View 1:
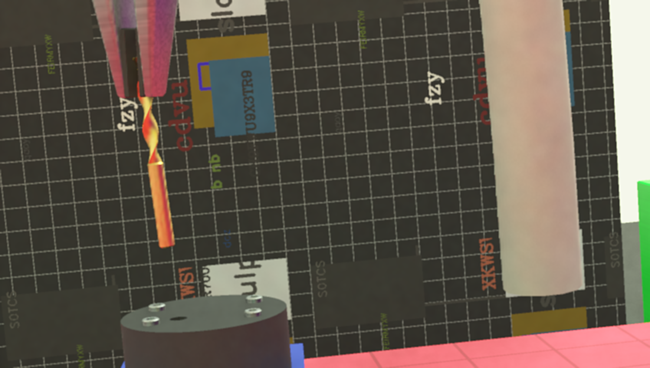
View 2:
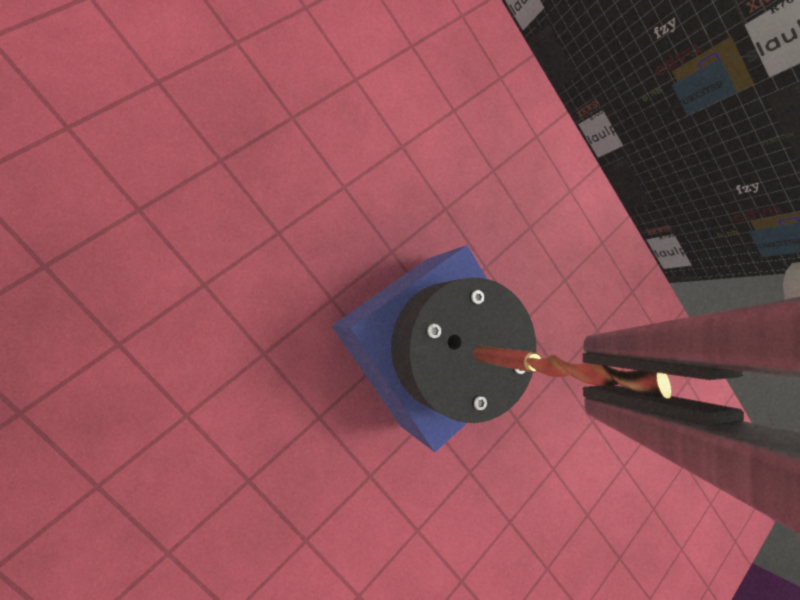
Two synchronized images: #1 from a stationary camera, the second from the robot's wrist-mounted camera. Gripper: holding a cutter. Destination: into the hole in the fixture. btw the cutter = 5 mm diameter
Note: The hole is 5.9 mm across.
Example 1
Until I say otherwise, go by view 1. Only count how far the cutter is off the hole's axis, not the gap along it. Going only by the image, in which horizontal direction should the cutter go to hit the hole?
Rightward
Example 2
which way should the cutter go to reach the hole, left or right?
right
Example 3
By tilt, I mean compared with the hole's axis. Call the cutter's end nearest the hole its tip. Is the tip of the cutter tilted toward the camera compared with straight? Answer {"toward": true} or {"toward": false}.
{"toward": false}
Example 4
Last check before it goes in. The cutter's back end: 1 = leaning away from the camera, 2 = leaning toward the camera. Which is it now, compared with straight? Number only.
2
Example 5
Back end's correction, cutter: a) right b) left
a
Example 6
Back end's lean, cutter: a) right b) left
b
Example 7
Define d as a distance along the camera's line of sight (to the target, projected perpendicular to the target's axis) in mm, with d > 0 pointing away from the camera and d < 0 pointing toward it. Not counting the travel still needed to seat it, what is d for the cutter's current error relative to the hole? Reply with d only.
-4.7
